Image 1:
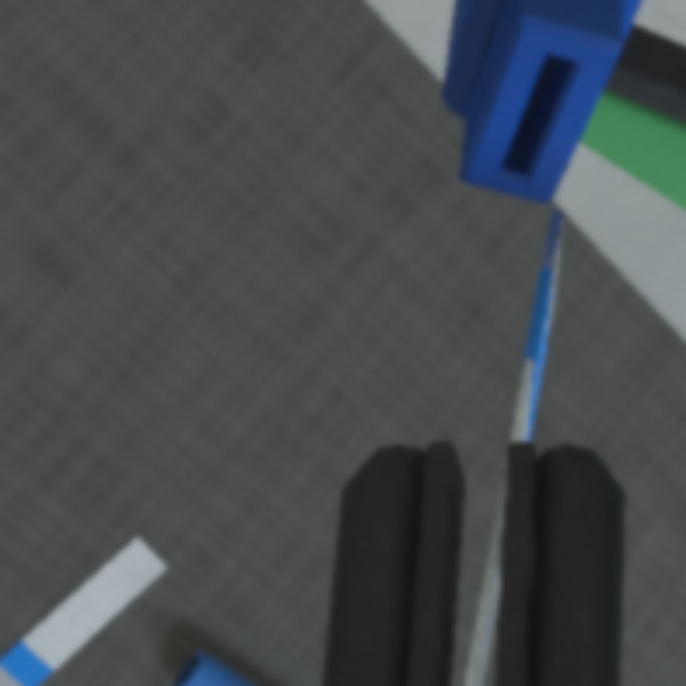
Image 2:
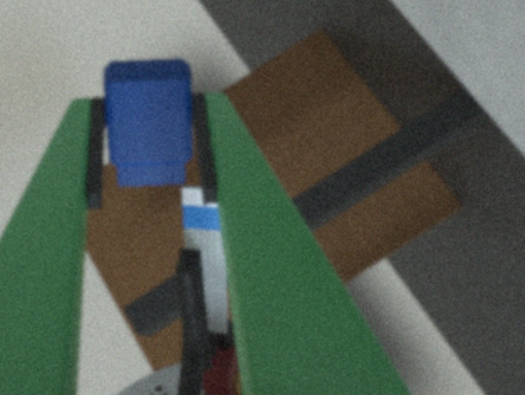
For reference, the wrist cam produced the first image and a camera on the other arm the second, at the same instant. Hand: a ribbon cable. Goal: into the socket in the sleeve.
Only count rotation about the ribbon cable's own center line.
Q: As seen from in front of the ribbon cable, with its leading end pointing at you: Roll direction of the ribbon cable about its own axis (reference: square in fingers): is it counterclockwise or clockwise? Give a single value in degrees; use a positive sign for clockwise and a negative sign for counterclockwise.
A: -8
